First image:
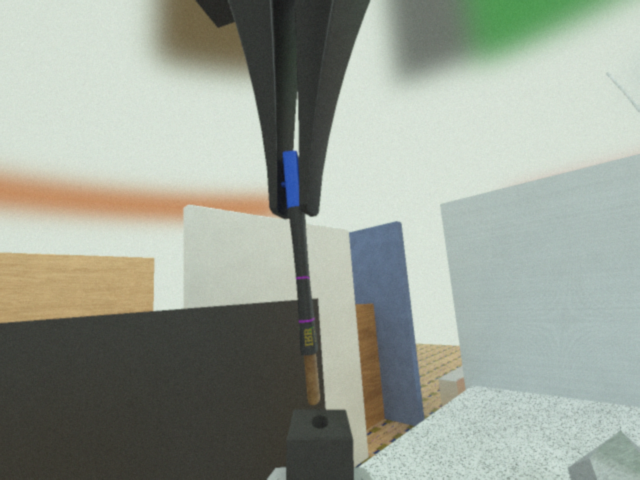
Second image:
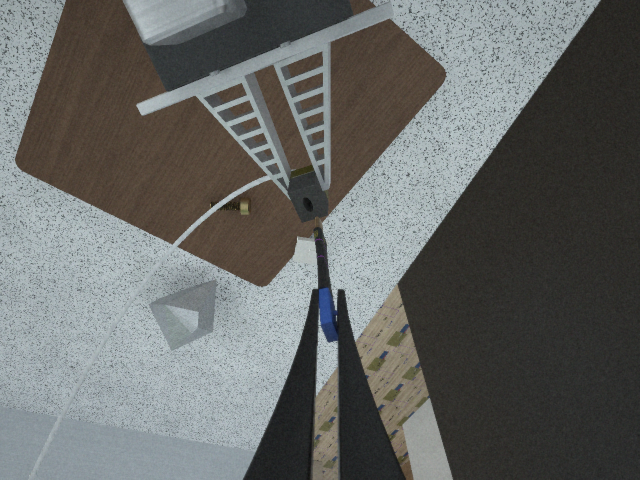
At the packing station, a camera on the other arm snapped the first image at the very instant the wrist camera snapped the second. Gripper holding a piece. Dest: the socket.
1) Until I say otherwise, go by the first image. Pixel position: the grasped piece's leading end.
[314, 400]

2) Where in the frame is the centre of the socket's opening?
[319, 421]

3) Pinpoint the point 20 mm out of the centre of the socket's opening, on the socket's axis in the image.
[319, 339]

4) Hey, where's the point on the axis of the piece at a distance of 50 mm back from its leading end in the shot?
[298, 230]

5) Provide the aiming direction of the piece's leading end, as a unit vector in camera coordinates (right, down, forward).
[0.10, 0.98, -0.17]

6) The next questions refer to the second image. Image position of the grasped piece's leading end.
[318, 222]

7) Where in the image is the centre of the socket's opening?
[308, 204]

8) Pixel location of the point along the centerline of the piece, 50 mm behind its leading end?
[325, 287]

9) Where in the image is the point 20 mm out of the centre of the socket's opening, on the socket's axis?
[305, 227]

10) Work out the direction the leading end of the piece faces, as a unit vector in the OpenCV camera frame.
[-0.06, -0.56, 0.82]

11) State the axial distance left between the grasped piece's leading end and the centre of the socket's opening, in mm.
1.8 mm

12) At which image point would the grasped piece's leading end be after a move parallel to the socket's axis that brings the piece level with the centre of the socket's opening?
[318, 220]

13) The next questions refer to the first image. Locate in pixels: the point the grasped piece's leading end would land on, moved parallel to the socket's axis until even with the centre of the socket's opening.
[314, 407]

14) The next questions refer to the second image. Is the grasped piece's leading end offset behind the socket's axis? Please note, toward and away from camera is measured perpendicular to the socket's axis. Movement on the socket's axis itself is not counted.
yes

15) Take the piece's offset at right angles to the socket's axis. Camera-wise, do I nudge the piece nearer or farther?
nearer

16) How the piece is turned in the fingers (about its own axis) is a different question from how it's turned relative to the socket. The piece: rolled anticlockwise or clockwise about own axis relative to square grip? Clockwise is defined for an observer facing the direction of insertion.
anticlockwise

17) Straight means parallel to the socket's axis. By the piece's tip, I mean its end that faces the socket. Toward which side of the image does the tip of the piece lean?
Left

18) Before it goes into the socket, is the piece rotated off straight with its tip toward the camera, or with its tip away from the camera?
It's rotated with its tip away from the camera.

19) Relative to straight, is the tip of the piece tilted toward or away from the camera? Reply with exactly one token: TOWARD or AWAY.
AWAY

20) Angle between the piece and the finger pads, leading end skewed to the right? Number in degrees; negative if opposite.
-5

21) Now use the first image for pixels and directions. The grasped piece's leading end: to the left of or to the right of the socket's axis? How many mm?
left, 1.6 mm
